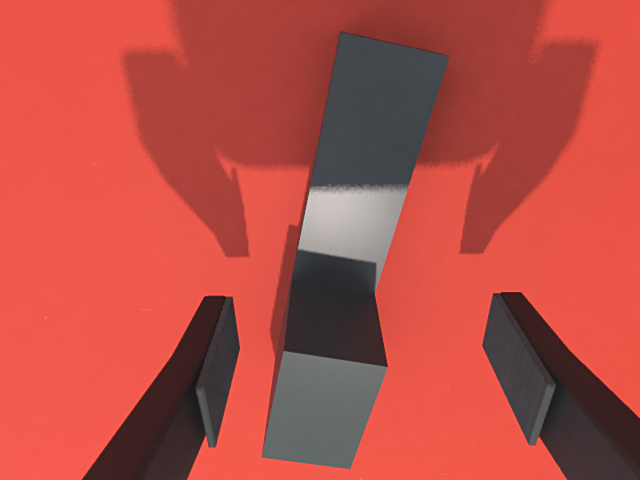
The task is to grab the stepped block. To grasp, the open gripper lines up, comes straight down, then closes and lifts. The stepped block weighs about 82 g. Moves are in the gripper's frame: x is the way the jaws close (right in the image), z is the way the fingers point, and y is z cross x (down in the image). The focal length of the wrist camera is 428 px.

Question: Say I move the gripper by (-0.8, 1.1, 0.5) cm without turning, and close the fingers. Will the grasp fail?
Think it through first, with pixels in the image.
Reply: Open fingertips: (219, 338) and (450, 335)
Their height above the table: 2.9 cm
Way in: clear.
The fingers overlap it by 1.7 cm from their tips.
Width at the pads: 3.3 cm
Once gripped, the pads press on it about 5° from head-on.
Weight: about 82 g
Center of mass: (330, 315), 0.2 cm horizontally from the middle of where it's gripped
The pads can hold that.
Answer: No.

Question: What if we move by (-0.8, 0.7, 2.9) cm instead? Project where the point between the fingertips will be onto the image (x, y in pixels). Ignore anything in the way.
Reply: (334, 285)

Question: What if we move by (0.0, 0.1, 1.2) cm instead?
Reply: (358, 299)
